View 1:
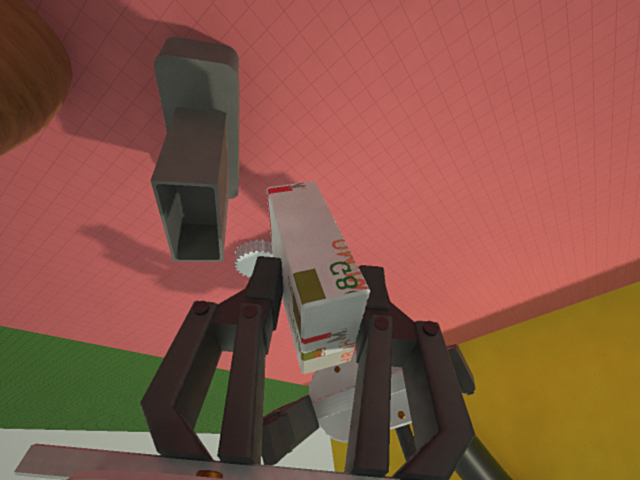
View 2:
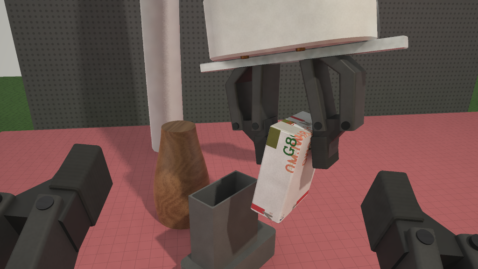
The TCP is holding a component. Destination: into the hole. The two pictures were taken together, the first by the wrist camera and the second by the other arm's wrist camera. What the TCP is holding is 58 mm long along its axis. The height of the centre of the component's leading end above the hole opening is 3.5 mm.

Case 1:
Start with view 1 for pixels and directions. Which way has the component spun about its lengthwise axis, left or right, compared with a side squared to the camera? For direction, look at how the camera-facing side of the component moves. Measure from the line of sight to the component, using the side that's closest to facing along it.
Right
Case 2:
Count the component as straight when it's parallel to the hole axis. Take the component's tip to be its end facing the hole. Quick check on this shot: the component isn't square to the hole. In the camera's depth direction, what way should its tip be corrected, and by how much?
Toward the camera, 6°
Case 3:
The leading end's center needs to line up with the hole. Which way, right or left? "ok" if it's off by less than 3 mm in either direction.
Left
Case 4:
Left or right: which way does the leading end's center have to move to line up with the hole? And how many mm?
44.0 mm left
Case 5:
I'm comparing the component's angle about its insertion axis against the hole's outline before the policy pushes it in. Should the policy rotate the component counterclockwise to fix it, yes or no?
No.
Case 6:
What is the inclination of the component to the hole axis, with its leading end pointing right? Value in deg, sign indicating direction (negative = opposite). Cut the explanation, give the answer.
-8
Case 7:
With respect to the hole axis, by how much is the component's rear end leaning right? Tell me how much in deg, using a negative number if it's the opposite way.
8
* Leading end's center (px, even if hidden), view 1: x=292, y=226
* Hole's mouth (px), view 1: x=192, y=227
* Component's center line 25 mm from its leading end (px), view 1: x=306, y=266
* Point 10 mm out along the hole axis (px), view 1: x=189, y=244
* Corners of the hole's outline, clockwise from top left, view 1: x=155, y=183, x=214, y=187, x=220, y=260, x=175, y=259
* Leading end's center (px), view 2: x=280, y=201
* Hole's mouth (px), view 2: x=225, y=187
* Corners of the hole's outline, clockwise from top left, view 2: x=190, y=195, x=235, y=171, x=257, y=180, x=212, y=207
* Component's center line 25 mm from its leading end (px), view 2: x=289, y=169
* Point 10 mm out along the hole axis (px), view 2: x=225, y=175
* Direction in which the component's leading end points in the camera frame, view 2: [-0.18, 0.91, 0.38]
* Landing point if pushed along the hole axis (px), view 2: x=280, y=206
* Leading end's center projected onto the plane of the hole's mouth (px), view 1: x=291, y=220
